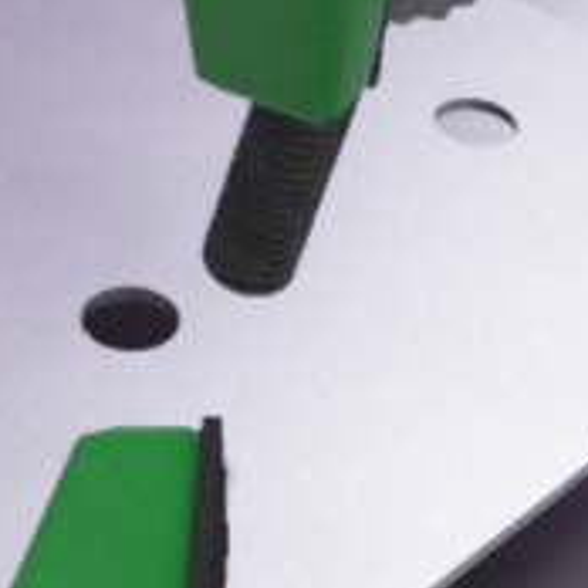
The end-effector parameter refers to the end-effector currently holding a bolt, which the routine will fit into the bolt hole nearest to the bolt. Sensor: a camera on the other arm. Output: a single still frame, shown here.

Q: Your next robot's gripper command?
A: Swing the bolt's tail end 9.6° left and 8.6° to the far side, pivoting on its tip. Move the bolt 9 mm left and 8 mm to the far side. Then guide it straight in.
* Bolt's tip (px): x=247, y=262
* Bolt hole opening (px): x=130, y=318
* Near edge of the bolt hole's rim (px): x=126, y=352
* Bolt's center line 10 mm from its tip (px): x=279, y=173
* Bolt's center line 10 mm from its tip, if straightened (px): x=258, y=158
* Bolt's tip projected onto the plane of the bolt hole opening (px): x=234, y=387
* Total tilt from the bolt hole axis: 12.8°
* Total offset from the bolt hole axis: 12 mm
